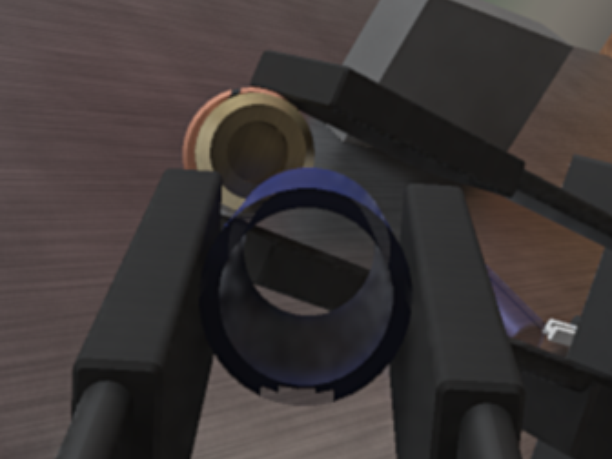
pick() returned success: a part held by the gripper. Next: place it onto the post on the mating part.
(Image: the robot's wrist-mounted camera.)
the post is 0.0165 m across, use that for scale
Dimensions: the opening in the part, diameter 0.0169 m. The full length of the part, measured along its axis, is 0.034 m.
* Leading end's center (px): [309, 248]
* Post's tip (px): [258, 152]
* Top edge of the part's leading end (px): [309, 167]
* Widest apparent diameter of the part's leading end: 163 px
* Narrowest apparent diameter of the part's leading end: 159 px
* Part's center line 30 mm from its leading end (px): [306, 288]
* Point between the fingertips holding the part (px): [307, 275]
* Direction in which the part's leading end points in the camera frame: [-0.03, 0.10, 0.99]
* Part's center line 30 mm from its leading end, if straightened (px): [341, 273]
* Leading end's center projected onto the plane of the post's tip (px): [306, 246]
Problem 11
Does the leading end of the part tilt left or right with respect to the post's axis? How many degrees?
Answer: Right, 7°
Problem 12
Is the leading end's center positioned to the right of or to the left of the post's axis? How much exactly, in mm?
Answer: Right, 6.6 mm
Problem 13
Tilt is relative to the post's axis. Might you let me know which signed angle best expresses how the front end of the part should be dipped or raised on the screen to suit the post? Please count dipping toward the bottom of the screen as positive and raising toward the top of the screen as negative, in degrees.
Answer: +3°
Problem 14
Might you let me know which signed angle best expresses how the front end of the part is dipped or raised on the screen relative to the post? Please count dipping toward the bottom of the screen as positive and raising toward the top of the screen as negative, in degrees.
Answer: -3°
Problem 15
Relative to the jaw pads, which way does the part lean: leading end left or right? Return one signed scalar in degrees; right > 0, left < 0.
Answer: 0
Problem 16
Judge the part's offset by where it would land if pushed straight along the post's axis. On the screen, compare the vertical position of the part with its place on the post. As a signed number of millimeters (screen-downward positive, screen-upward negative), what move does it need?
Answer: -12.4 mm
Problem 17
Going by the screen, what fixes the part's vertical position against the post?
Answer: Bring it higher
